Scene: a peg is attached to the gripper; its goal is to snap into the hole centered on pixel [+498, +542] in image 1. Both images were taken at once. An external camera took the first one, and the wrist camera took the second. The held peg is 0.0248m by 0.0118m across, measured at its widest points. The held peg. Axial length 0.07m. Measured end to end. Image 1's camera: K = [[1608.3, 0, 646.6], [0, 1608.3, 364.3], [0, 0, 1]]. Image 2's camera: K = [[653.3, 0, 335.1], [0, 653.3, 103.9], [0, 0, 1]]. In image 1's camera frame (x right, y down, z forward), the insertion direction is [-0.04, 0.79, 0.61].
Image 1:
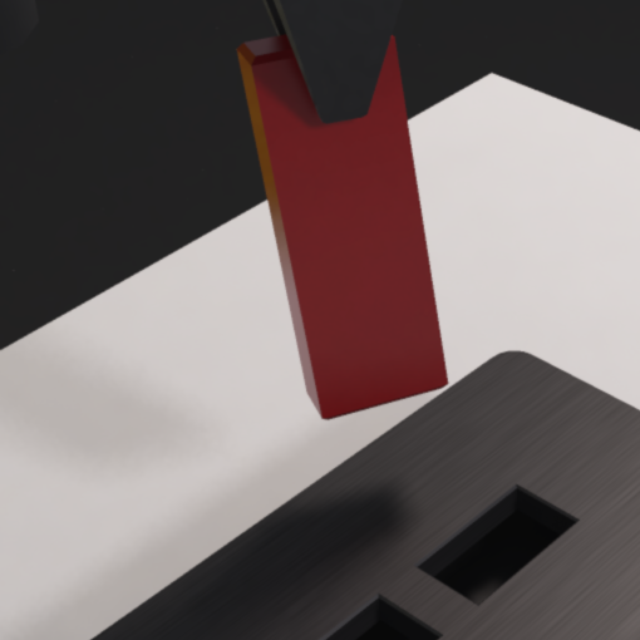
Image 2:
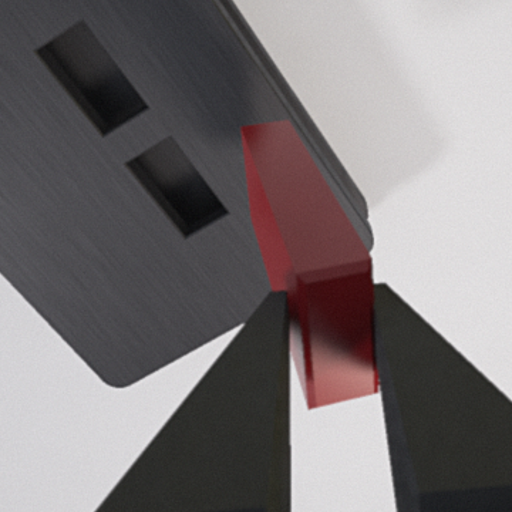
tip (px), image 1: (378, 393)
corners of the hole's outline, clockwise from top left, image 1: (416, 565), (516, 486), (576, 520), (478, 603)
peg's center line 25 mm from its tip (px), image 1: (357, 275)
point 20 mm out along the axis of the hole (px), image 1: (495, 463)
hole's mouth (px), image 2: (177, 189)
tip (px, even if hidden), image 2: (268, 168)
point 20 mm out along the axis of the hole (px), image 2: (164, 224)
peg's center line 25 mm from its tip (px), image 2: (286, 211)
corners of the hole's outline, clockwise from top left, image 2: (125, 164), (170, 137), (228, 213), (185, 238)
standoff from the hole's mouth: 19.4 mm
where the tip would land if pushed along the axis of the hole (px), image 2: (271, 138)
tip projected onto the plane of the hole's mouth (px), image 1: (385, 469)
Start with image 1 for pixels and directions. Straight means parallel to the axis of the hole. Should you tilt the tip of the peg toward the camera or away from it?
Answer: away
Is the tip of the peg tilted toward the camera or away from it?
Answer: toward
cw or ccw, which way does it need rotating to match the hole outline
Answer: ccw
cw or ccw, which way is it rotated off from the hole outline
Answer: cw
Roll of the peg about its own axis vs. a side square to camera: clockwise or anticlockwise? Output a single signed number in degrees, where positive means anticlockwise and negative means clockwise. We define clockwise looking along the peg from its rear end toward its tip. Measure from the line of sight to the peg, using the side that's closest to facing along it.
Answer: +11
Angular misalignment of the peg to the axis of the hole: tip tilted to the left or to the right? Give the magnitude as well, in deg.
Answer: 5° right
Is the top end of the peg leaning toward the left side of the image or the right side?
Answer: Left side
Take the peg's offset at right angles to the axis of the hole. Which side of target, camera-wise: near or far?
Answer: Far.
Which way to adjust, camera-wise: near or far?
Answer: Near.
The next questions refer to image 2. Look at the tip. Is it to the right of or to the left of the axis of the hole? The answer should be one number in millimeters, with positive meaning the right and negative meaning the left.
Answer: +21.9
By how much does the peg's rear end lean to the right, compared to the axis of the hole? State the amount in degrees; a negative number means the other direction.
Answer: +10
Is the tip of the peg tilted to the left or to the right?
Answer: The tip is tilted to the left.
